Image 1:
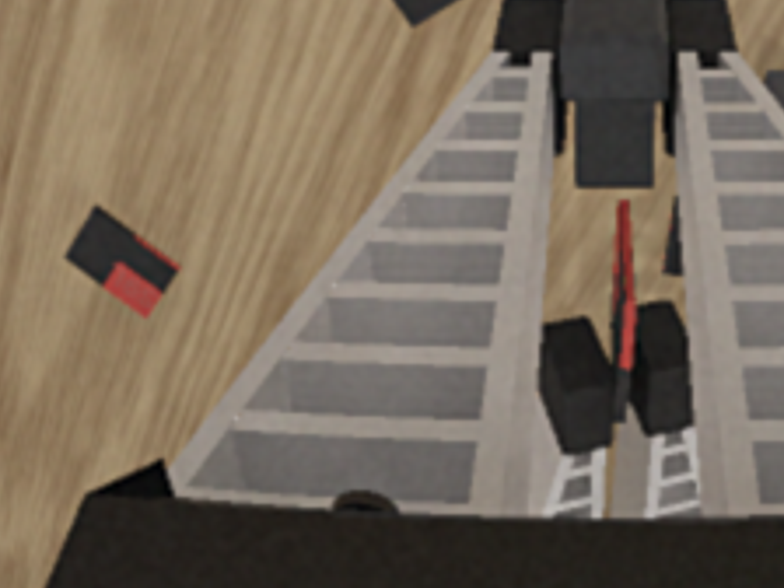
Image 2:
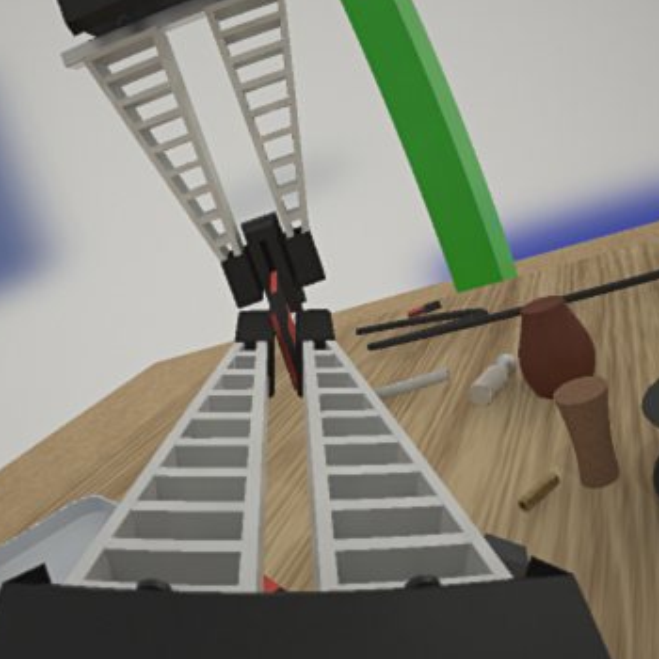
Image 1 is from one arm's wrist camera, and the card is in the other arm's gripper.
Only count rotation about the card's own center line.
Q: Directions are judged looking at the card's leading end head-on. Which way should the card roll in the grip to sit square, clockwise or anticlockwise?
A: Anticlockwise

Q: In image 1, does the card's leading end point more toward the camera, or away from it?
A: Toward

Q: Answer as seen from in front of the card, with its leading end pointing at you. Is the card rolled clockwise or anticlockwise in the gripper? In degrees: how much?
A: 16.1° clockwise

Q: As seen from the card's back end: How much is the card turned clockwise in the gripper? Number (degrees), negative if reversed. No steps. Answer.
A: -16.1
